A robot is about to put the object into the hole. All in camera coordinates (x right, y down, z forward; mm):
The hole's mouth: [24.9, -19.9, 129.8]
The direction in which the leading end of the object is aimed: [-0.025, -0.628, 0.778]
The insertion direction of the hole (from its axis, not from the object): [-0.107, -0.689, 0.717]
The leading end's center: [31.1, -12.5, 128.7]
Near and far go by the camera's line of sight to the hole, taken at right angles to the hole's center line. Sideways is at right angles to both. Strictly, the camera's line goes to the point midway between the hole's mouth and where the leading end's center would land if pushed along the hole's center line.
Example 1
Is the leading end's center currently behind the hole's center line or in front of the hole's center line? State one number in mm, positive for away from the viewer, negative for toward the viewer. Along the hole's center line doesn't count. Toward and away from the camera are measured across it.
6.6
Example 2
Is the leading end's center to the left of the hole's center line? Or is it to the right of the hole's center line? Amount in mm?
Right, 2.9 mm
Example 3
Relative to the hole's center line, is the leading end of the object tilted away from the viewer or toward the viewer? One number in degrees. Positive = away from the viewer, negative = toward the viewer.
6.6
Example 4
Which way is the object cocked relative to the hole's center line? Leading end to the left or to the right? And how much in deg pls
Right, 2.0 deg
